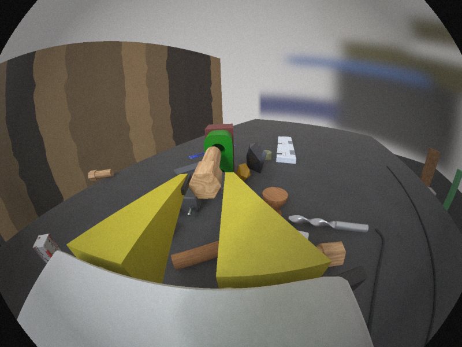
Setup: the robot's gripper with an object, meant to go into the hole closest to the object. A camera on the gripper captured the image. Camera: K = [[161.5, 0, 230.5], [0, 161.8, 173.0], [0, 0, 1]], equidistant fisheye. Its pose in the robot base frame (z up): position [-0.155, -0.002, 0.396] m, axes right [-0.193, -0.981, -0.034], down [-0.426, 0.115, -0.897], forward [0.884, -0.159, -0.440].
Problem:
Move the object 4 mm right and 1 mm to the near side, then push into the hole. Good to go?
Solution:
Yes. It's already straight, so go ahead.

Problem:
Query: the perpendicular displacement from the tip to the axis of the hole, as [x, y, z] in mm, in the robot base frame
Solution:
[-0.7, -3.8, 0.0]

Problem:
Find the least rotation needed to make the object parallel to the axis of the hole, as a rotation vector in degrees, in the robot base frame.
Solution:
[0, 0, 0]

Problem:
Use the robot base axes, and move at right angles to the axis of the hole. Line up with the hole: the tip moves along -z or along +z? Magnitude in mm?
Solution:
0 mm

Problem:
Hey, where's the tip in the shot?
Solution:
(213, 154)

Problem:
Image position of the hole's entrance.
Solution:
(217, 150)

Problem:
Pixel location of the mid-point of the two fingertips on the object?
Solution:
(206, 175)

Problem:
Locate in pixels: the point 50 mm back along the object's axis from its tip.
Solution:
(207, 175)

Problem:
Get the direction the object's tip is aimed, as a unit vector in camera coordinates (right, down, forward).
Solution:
[-0.01, -0.44, 0.90]

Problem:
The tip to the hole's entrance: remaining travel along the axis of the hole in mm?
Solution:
Can't tell exactly from this far: about 3 to 22 mm. A closer look would settle it.

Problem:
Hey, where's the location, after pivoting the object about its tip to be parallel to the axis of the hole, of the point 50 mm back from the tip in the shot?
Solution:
(207, 175)

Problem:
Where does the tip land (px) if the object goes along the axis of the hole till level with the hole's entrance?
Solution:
(214, 151)
